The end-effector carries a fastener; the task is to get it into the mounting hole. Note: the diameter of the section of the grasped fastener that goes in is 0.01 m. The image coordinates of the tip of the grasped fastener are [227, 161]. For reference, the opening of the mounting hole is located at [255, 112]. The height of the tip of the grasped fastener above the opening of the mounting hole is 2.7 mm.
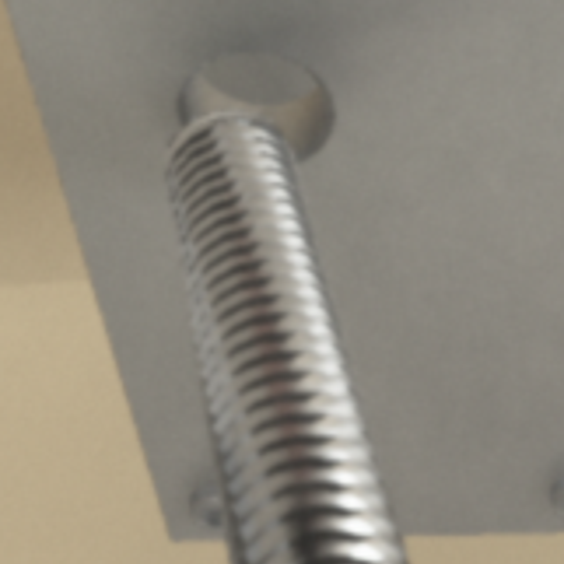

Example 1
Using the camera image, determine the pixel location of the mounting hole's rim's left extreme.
[185, 103]

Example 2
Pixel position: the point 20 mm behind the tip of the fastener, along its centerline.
[265, 327]

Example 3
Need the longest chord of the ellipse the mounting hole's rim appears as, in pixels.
141 px

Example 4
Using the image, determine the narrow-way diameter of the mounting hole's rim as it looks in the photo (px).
105 px

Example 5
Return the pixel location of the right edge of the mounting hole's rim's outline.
[326, 120]

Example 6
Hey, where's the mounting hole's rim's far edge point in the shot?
[250, 163]

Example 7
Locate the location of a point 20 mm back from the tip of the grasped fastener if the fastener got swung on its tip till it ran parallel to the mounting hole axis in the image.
[205, 370]

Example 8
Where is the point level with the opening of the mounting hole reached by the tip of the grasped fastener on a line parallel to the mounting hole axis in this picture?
[230, 137]

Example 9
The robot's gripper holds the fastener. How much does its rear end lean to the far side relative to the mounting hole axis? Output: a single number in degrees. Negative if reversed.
-12

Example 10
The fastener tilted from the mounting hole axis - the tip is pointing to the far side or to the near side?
Far side

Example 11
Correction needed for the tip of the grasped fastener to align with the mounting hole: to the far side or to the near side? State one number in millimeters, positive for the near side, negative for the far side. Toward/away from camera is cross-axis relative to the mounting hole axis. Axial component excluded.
+2.9

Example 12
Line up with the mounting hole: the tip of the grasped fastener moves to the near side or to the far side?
Near side

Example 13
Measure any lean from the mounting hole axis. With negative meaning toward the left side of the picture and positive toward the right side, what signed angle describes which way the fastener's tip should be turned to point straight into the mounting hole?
+10°

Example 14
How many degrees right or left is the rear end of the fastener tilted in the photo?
10° right.

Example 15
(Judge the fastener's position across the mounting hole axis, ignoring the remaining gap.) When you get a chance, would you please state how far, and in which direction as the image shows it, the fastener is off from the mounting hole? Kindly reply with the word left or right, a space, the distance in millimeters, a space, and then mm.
left 1.7 mm

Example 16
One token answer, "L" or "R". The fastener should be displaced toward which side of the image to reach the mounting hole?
R
